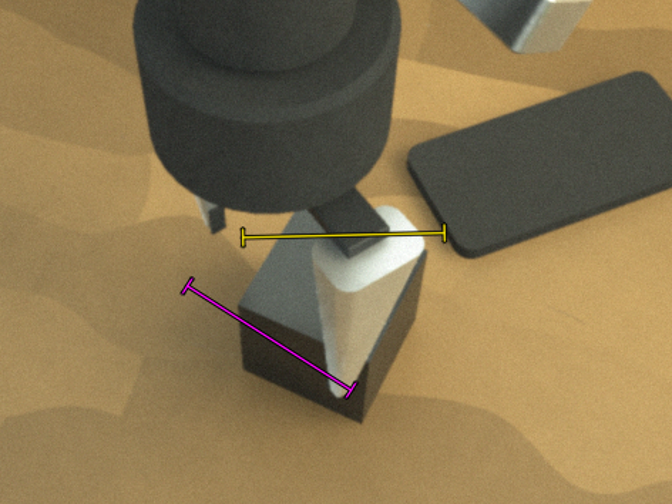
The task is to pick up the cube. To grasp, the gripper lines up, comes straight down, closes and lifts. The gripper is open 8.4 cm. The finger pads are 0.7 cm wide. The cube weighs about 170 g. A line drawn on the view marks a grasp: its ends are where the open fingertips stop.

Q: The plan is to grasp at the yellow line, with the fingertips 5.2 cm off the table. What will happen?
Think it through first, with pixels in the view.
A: Open fingertips: (243, 237) and (444, 232)
Way in: clear.
The fingers overlap it by 0.5 cm from their tips.
They meet a corner or a slope.
That's too steep for friction to hold.
Answer: It slips out as the fingers close.
